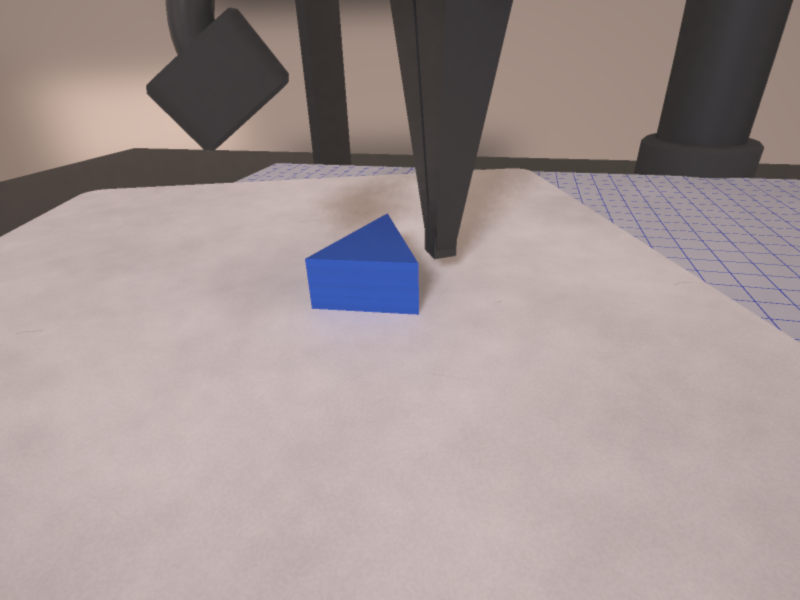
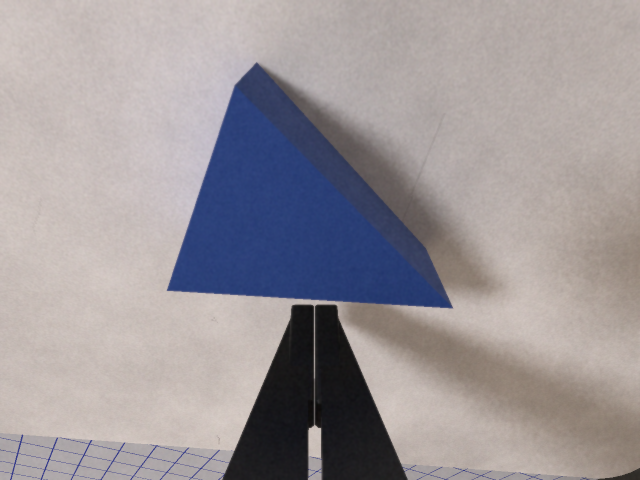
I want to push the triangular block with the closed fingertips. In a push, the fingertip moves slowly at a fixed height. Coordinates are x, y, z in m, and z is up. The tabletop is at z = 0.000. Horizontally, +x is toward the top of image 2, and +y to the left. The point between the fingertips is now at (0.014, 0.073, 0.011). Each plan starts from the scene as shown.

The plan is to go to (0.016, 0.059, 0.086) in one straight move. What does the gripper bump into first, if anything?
Nothing

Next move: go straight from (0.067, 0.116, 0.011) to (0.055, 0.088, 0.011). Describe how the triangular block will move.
It slides along with almost no turn.

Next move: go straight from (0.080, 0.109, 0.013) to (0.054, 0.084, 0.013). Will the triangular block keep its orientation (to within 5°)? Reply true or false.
true

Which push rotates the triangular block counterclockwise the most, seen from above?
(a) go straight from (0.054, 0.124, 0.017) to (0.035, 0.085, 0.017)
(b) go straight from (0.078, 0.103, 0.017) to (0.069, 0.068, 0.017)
(a)

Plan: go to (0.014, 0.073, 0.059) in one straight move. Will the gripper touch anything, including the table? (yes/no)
no
